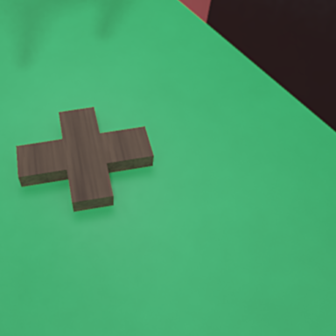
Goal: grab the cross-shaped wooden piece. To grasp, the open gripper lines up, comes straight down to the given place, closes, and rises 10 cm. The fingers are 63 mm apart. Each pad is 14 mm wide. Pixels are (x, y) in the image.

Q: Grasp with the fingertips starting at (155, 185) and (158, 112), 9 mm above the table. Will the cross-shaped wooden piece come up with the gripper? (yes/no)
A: no
